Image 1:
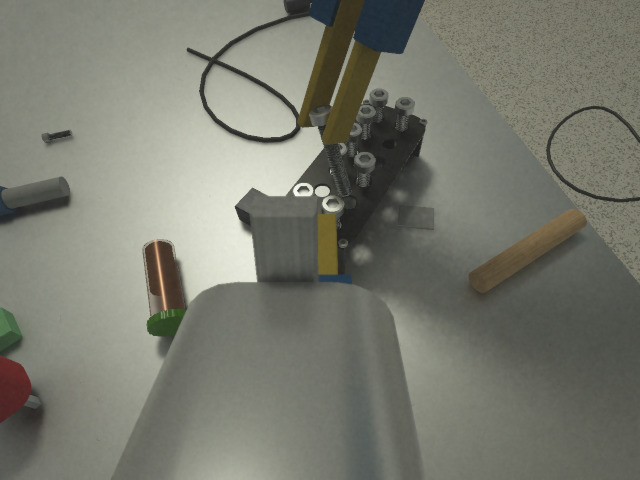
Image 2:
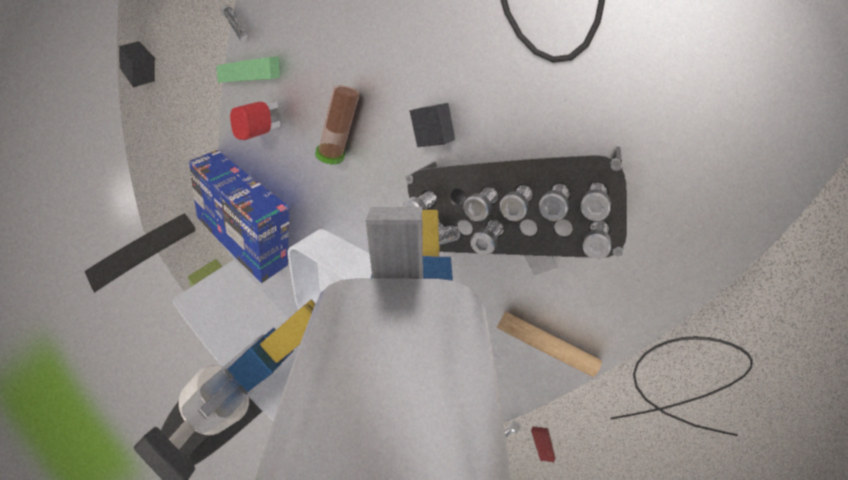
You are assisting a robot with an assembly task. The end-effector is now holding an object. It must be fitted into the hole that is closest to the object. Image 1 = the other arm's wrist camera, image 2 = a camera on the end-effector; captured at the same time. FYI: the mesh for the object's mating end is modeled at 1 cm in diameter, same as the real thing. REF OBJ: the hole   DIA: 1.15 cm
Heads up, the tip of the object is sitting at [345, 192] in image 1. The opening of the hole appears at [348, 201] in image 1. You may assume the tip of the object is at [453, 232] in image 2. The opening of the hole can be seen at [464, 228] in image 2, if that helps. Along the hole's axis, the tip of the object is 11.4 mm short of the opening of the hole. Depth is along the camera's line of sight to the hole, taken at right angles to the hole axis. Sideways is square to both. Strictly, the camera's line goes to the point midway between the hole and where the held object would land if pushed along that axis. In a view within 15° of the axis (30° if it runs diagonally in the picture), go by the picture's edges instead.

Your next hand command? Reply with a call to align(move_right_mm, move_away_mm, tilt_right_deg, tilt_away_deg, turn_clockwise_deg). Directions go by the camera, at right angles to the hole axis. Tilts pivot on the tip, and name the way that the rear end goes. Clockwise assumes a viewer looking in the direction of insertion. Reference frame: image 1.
align(2.7, 0.9, 14, -16, 0)
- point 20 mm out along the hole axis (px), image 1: [349, 184]
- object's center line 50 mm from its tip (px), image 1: [326, 129]
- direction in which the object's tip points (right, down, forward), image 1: [0.28, 0.73, 0.63]
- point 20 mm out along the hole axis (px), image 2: [451, 241]
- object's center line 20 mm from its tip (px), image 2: [441, 235]
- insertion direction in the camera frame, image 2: [0.50, -0.45, 0.74]
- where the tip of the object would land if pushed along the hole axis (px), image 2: [460, 225]
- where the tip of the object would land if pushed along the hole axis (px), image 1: [345, 202]
